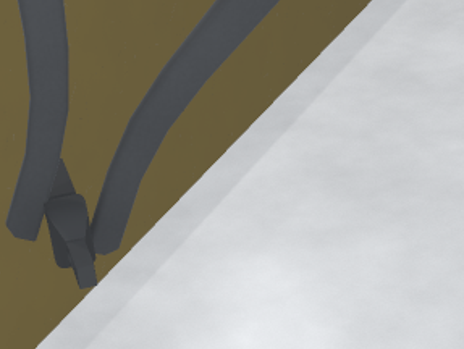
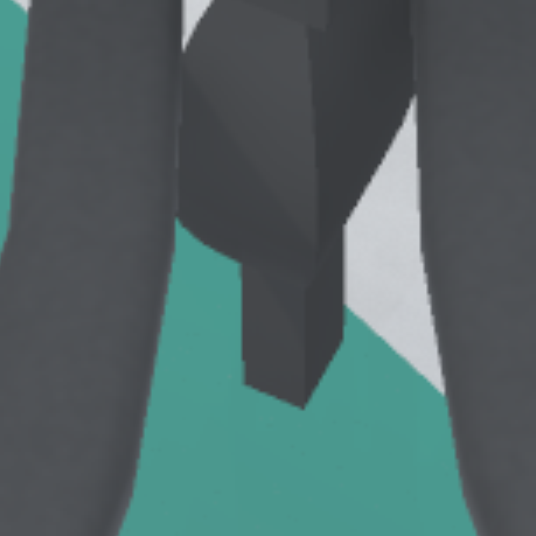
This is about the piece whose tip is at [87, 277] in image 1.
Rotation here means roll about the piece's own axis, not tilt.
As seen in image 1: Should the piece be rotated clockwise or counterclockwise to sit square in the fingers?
Clockwise
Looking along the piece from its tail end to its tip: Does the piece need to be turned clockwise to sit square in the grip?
No
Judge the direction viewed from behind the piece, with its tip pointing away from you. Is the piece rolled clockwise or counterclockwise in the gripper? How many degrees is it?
Clockwise, 26°
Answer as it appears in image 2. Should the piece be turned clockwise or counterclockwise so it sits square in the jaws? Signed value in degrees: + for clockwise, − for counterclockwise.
-26
